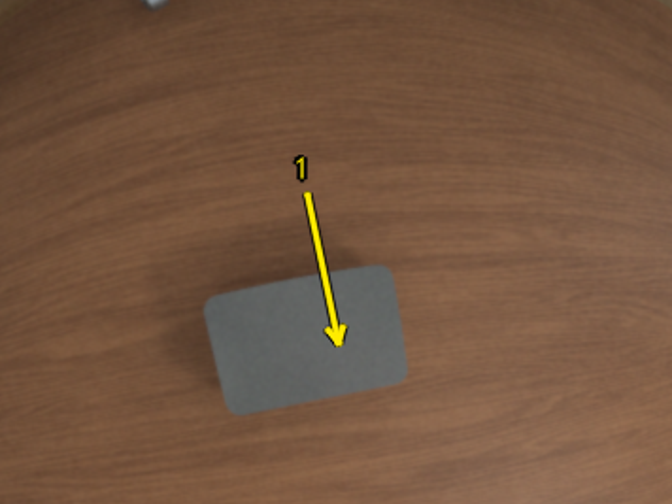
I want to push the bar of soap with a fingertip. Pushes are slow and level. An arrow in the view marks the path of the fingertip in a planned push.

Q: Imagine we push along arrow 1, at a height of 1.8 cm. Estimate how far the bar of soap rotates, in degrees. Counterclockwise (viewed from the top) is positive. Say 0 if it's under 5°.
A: -32

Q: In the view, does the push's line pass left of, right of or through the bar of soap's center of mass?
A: Right of it

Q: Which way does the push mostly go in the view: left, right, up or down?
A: down

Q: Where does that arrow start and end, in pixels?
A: From (307, 194) to (338, 343)
